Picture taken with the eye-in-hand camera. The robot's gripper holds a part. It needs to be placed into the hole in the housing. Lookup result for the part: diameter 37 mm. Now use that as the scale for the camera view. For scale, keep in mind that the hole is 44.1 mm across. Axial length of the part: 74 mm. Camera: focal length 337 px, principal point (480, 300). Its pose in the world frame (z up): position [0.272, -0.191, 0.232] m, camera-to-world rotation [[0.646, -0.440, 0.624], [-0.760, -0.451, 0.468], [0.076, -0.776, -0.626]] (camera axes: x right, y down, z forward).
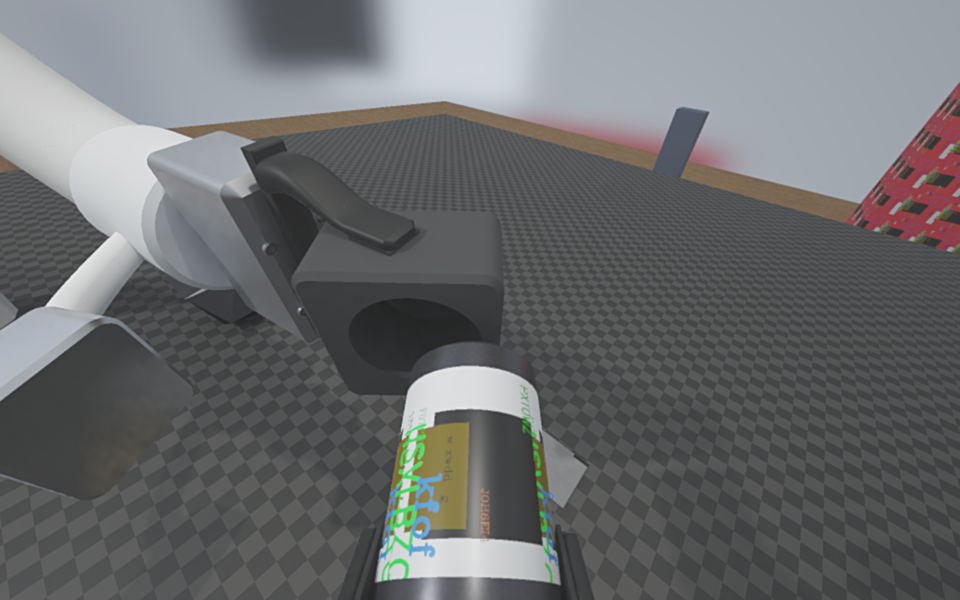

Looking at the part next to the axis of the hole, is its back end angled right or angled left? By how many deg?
1° right

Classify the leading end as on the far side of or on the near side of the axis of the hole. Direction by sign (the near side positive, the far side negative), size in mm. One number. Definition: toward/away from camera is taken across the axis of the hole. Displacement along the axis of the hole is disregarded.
3

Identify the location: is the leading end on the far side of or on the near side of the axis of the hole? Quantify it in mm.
3 mm to the near side

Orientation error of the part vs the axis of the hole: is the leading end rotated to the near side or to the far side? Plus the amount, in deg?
0°

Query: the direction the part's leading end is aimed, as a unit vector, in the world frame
[0.76, 0.64, 0.12]

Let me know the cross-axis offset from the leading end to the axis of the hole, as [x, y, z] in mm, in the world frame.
[-11.9, 14.7, -2.1]

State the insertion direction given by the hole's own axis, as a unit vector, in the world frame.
[0.76, 0.64, 0.12]

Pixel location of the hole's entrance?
(417, 344)

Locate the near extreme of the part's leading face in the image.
(480, 341)

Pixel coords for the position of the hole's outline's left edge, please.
(349, 338)

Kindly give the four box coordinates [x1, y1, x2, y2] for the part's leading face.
[419, 341, 527, 400]

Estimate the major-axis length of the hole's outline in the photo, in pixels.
136

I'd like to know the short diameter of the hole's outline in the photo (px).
80

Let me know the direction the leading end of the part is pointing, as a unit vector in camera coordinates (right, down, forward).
[0.01, -0.72, 0.70]

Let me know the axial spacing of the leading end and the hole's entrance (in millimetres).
11

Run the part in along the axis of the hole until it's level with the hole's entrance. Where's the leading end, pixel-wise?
(474, 344)
